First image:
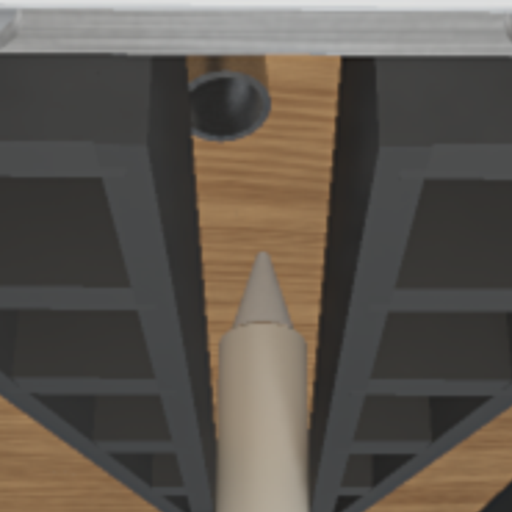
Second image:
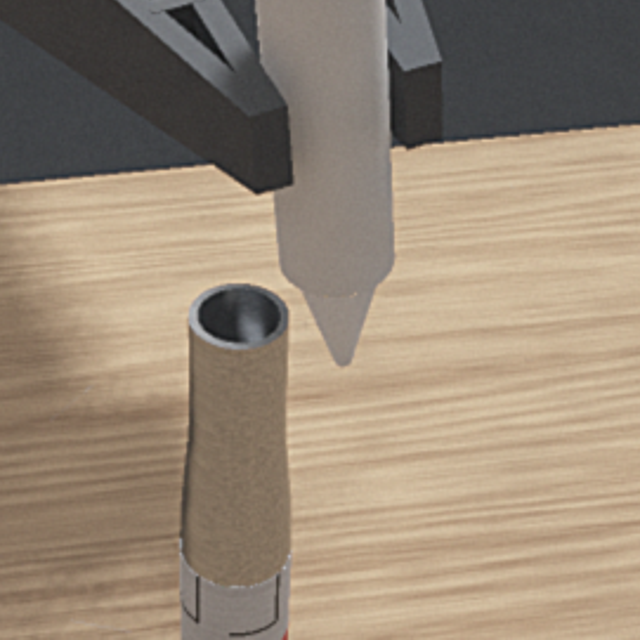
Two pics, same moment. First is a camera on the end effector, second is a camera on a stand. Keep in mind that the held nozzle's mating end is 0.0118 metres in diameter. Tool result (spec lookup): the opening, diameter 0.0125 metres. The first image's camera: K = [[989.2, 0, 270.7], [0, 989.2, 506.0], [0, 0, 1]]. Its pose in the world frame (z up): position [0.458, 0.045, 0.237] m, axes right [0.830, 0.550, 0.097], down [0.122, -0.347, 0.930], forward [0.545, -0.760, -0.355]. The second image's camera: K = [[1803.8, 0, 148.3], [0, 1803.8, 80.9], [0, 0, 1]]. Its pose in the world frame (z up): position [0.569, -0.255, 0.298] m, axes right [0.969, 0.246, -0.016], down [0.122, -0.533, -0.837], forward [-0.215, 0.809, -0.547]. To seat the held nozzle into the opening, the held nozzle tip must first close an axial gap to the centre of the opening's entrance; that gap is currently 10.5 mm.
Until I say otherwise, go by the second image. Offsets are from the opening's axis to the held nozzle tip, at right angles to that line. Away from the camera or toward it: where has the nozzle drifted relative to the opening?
Toward it

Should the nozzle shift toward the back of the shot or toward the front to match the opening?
Toward the back

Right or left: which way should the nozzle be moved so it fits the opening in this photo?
left

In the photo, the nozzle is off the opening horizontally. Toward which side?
The right side

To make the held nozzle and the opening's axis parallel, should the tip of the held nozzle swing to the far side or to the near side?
near side

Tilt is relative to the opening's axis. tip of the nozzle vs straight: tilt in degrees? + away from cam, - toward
+2°

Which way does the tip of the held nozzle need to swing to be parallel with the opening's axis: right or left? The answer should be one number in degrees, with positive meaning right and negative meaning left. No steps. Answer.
-5

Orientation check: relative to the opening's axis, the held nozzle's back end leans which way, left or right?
left
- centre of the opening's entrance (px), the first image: (223,108)
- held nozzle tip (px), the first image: (263,256)
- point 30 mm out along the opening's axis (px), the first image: (239,270)
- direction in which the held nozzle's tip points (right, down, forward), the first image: [0.00, -0.93, 0.36]
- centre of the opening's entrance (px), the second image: (239,315)
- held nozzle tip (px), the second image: (343,360)
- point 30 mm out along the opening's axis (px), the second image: (241,149)
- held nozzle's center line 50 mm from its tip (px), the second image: (323,53)
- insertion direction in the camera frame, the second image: [0.02, 0.84, 0.55]
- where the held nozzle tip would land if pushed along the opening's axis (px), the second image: (339,417)
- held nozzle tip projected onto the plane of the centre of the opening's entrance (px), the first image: (257,207)
